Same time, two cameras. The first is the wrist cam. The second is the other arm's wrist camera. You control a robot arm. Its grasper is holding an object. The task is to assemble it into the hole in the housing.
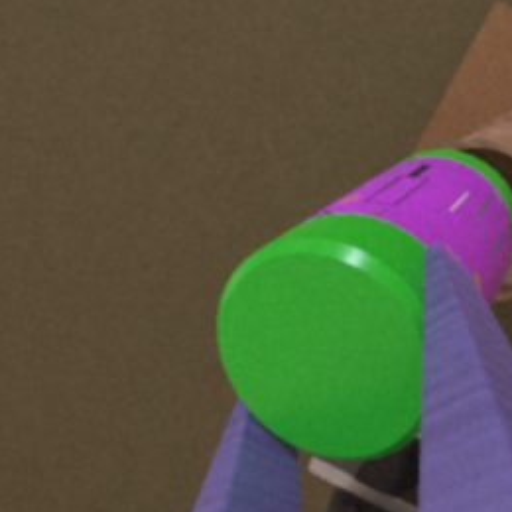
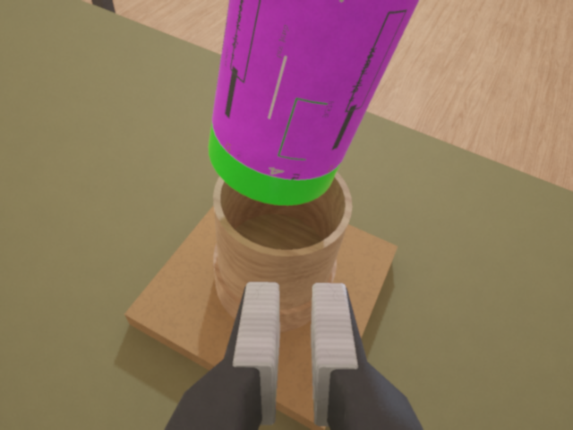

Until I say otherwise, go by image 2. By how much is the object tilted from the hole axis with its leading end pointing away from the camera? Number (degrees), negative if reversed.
-3

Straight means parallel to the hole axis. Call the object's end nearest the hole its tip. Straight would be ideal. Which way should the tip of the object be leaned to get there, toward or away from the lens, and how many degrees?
Away from the lens, 3°

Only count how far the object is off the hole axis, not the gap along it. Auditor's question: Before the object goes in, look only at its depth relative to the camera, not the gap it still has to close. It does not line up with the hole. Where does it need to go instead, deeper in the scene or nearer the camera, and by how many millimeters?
Nearer the camera, 2.7 mm

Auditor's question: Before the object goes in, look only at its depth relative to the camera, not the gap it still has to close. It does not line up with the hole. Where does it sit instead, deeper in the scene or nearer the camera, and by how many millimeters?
Deeper in the scene, 2.7 mm

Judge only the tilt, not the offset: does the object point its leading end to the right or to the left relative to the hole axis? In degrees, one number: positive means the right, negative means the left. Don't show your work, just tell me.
-9

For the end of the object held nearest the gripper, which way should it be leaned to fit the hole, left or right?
left
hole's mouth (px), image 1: [482, 222]
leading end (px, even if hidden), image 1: [447, 223]
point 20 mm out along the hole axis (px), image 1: [457, 241]
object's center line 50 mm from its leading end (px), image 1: [392, 282]
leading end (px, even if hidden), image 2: [271, 159]
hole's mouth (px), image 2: [283, 196]
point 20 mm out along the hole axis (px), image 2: [288, 158]
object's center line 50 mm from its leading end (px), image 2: [314, 19]
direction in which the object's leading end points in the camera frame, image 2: [-0.24, 0.63, 0.74]
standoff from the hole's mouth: 15.7 mm
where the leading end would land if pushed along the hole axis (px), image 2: [269, 189]
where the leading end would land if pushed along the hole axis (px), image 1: [467, 209]

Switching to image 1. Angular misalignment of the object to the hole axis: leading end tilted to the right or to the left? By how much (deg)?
left, 9°

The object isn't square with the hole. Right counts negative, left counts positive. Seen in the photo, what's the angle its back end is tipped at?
-9°

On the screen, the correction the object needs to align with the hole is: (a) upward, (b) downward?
(b) downward

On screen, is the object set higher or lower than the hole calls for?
higher
